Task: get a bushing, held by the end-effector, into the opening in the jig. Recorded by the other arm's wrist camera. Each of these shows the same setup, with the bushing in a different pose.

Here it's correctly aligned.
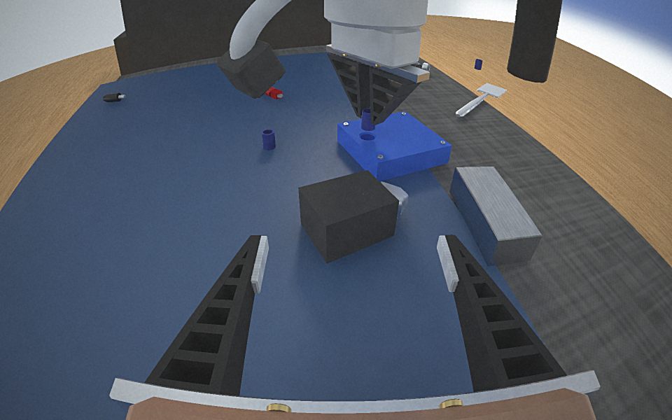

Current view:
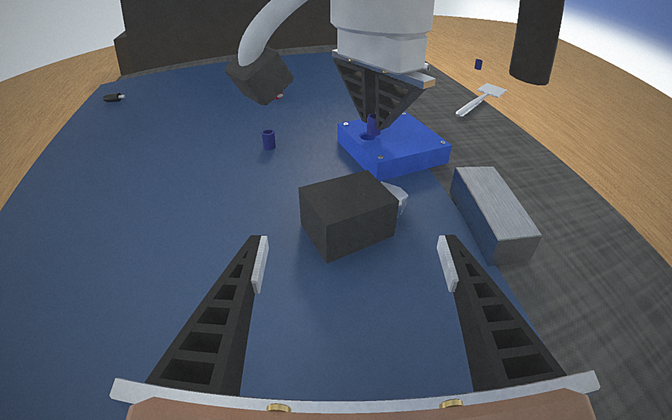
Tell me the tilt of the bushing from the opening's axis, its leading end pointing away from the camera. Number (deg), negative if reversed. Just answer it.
0
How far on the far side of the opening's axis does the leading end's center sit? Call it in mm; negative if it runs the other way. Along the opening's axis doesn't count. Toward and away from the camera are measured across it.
-0.1
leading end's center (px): [373, 132]
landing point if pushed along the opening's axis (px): [373, 136]
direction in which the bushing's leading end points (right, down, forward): [-0.01, 0.77, 0.64]

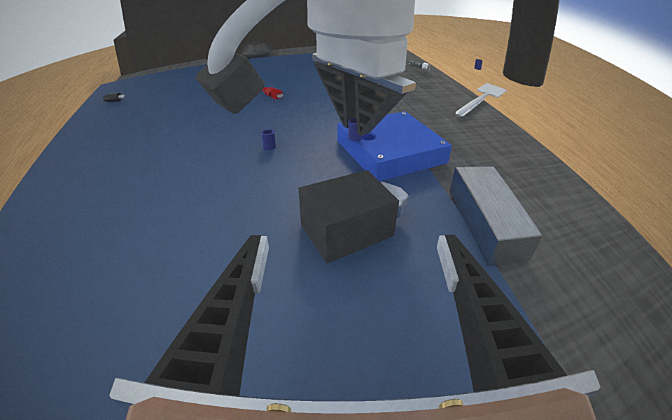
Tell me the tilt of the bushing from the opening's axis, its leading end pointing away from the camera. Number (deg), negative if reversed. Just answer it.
0
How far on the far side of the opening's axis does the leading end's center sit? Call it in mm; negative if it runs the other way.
-9.4
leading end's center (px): [355, 138]
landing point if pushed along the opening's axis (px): [354, 140]
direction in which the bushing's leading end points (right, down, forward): [-0.01, 0.77, 0.64]

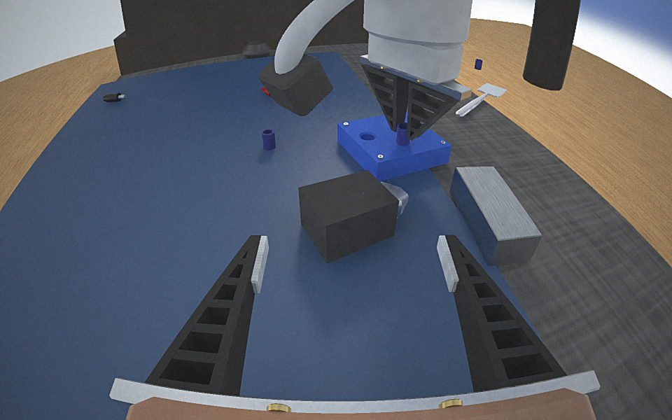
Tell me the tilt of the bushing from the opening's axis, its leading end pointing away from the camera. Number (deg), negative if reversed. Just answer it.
+9
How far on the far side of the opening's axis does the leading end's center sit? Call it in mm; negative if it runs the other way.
-7.6
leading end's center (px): [403, 141]
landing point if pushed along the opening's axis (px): [403, 144]
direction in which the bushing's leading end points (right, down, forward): [0.09, 0.67, 0.74]

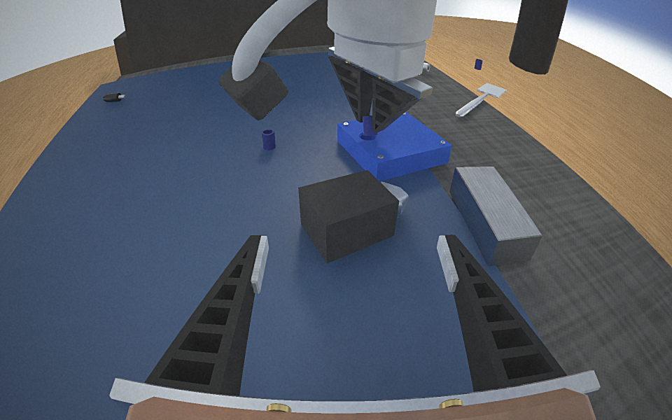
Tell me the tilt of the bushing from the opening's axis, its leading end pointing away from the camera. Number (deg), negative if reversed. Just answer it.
-20
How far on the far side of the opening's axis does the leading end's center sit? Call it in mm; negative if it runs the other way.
-4.0
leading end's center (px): [370, 134]
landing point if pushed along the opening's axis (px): [370, 138]
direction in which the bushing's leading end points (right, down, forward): [0.07, 0.94, 0.33]

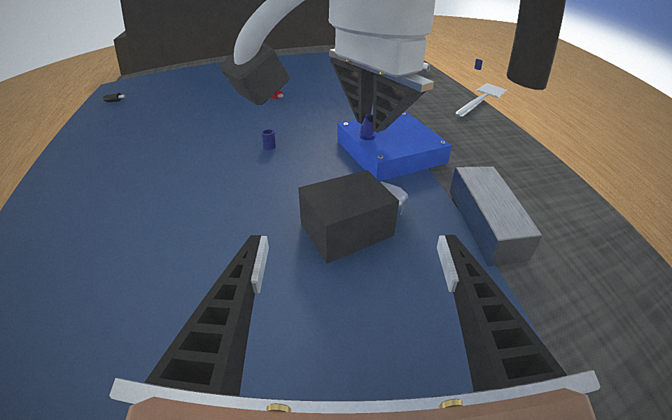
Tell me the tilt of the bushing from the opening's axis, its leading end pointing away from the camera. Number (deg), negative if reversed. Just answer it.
+16
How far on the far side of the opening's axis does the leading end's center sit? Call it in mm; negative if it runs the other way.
-1.2
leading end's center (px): [366, 132]
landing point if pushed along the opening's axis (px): [366, 136]
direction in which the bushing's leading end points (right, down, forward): [-0.24, 0.54, 0.81]
